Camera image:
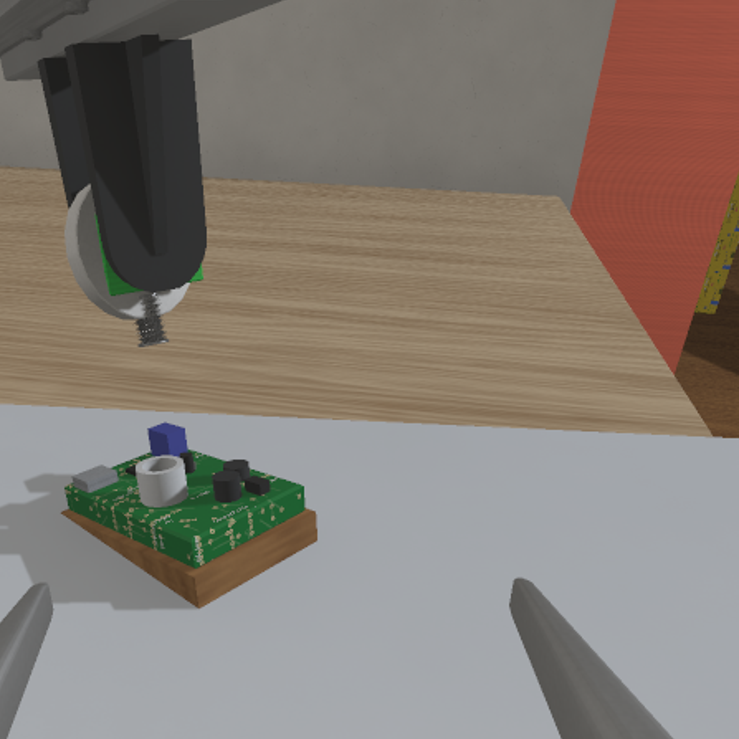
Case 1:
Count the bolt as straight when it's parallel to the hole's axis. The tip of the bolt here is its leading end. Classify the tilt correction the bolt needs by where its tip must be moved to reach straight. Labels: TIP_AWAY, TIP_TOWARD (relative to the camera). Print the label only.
TIP_AWAY

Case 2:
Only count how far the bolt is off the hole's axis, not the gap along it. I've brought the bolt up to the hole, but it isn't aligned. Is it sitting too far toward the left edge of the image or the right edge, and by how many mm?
The right edge, 3.1 mm

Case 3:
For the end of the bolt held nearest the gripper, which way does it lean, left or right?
left

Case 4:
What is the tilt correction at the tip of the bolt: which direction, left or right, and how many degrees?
Left, 4°

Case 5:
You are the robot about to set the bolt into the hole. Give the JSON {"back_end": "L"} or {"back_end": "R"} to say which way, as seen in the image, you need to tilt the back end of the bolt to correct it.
{"back_end": "R"}
